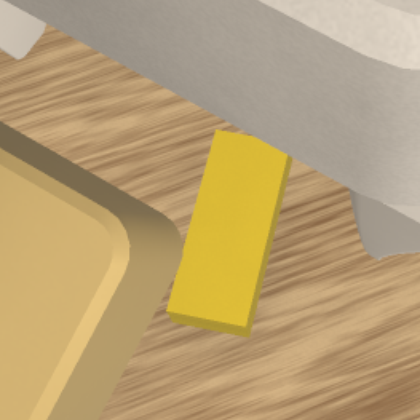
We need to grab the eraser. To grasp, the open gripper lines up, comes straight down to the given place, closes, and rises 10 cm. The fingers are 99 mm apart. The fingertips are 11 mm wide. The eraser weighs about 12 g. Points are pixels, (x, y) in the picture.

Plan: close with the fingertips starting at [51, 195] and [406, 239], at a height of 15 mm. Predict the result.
The fingers miss it, and close on air.
